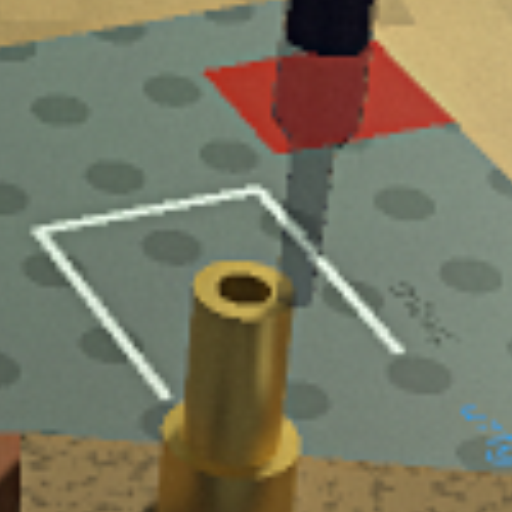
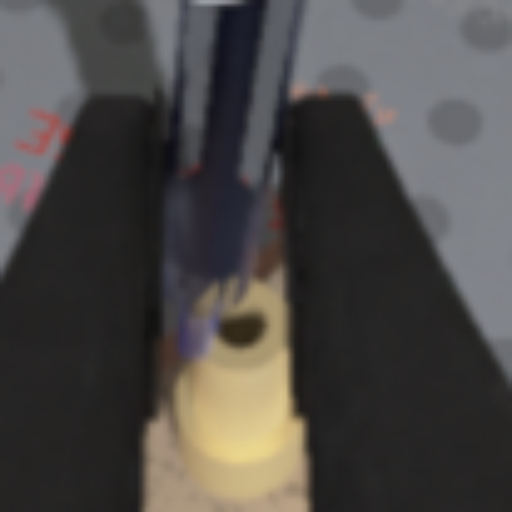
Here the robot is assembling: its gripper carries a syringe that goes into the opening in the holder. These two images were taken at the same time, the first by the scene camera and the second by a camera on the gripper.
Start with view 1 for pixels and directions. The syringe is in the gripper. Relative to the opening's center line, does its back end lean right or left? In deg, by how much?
1° right
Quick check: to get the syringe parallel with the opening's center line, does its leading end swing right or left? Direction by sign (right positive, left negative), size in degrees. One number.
1
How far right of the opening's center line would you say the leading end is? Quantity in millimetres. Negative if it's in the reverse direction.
5.2
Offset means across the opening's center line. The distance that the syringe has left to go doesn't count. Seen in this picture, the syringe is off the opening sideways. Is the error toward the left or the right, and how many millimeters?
Toward the right, 5.2 mm
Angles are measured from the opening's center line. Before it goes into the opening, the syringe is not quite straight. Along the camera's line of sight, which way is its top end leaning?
Away from the camera
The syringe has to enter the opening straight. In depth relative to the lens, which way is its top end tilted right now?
Away from the lens
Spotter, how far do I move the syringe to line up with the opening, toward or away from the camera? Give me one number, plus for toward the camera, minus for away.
-1.2 mm
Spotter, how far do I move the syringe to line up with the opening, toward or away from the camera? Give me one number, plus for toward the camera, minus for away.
-1.2 mm
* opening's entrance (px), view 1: (244, 289)
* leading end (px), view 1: (294, 299)
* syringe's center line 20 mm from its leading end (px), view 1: (315, 127)
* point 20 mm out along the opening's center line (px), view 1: (258, 130)
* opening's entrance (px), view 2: (240, 324)
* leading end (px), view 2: (194, 344)
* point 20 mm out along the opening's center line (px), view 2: (240, 232)
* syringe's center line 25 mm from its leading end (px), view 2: (207, 256)
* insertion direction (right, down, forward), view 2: [0.00, 0.61, 0.79]
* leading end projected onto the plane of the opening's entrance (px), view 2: (194, 345)
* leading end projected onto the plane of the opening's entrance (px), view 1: (293, 302)
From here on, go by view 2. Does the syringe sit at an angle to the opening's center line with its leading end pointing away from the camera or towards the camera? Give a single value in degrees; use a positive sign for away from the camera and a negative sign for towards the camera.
7
